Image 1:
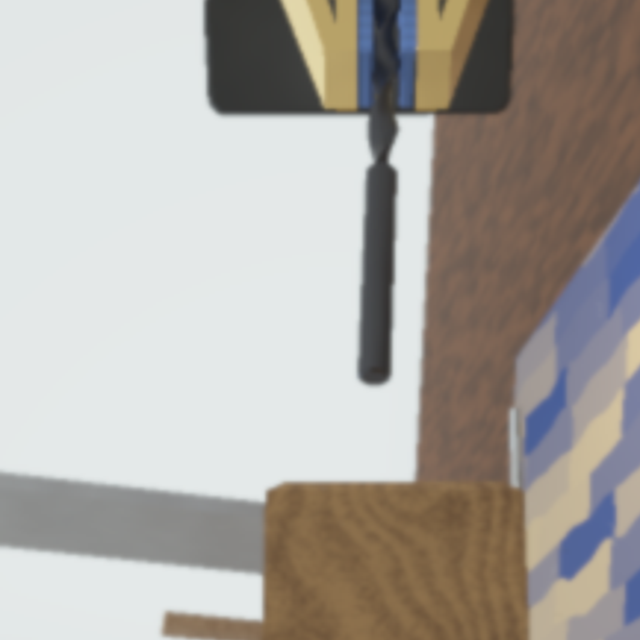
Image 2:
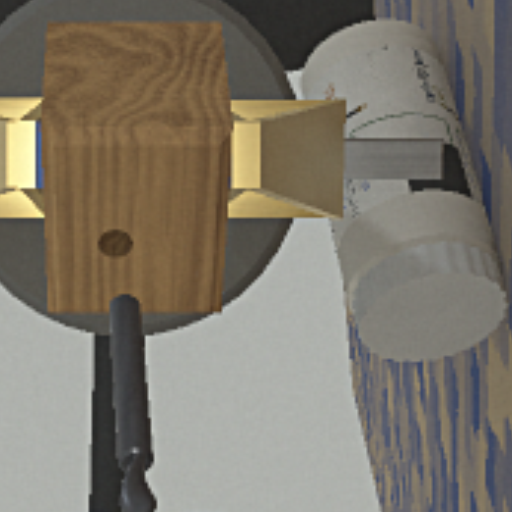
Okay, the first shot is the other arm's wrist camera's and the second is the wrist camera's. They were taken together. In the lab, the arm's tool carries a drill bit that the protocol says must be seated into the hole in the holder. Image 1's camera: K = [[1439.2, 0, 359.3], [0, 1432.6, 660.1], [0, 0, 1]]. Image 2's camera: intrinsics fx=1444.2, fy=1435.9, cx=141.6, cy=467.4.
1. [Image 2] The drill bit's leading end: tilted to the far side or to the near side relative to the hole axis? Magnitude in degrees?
0 degrees
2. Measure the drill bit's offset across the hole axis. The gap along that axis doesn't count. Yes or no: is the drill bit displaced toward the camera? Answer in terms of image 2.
Yes
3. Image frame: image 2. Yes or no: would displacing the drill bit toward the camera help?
No
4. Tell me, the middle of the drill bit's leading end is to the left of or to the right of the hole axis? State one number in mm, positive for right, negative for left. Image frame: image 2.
1
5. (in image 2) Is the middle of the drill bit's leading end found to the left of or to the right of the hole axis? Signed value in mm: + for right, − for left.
1
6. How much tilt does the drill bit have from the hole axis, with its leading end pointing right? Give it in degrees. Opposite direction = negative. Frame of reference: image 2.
-2
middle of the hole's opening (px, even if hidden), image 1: (365, 529)
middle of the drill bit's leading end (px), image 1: (374, 379)
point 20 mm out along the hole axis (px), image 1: (364, 359)
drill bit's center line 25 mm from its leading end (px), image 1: (380, 192)
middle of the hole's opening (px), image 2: (115, 244)
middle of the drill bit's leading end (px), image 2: (124, 305)
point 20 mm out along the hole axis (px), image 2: (116, 337)
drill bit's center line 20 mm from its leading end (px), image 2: (132, 413)
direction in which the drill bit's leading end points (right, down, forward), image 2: [-0.05, -0.69, 0.72]
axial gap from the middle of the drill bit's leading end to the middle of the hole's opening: 21 mm
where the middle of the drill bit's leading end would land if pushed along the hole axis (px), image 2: (123, 208)
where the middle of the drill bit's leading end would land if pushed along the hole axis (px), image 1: (374, 550)
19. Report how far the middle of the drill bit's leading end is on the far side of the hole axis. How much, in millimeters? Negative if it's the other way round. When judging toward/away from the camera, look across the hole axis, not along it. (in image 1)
6
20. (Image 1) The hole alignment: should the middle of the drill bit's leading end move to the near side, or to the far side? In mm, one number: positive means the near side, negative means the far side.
6
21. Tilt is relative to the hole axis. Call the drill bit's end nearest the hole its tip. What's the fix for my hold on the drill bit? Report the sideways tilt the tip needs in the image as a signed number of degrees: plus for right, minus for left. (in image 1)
2°
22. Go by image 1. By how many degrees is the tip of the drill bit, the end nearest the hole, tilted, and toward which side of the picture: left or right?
2° to the left
